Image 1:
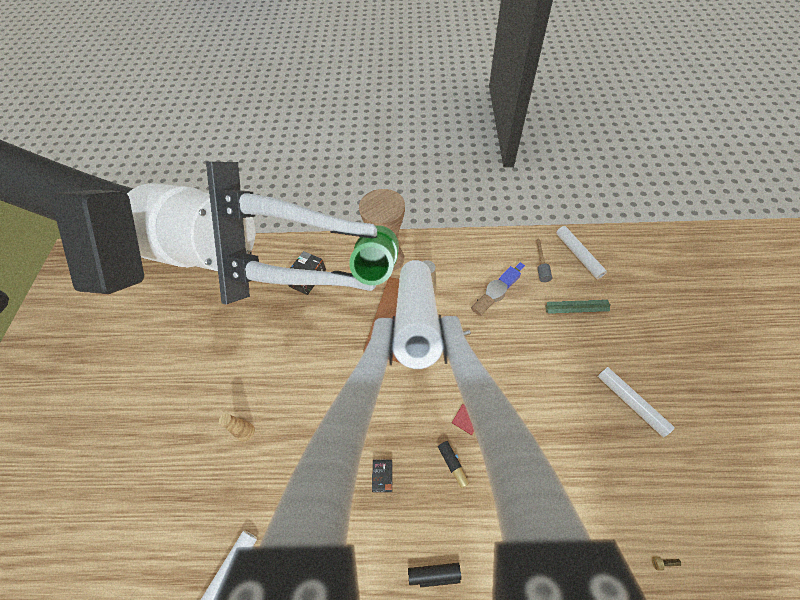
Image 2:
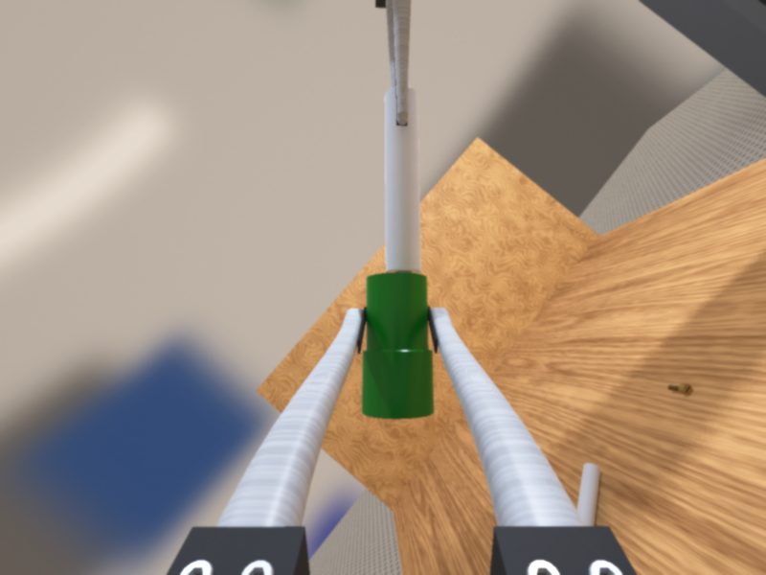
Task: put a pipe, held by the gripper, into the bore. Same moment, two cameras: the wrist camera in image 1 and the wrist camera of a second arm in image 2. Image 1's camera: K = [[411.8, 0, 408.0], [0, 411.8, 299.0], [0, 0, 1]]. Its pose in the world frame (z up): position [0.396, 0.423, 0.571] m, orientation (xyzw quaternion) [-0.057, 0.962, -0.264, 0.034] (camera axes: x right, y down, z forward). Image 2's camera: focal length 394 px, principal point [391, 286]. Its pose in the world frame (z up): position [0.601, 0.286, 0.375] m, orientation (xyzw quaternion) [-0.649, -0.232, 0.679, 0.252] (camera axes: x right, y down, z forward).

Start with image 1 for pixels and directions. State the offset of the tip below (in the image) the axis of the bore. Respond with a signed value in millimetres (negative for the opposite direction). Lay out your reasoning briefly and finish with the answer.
Tip at [415, 275], bore at [371, 264]
Gap along the axis ≈ 7.4 mm
Pushed straight in, it lands at [415, 271]
Its miss has a component of 7.4 px toward the bottom of the picture
Scale that way ≈ 1.73 px/mm
Offset = 7.4 / 1.73 = 4.3 mm
Final answer: +4.3
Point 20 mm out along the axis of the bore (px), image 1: [367, 273]
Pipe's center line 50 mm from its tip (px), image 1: [416, 306]
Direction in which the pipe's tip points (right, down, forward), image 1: [0.01, -0.32, 0.95]
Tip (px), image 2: [403, 271]
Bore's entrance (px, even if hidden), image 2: [396, 278]
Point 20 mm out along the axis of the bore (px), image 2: [396, 230]
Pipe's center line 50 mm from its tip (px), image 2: [402, 171]
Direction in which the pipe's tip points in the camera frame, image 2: [0.01, 0.99, -0.16]
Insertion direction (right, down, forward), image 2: [0.01, 0.99, -0.16]
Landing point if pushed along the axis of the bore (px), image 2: [403, 287]
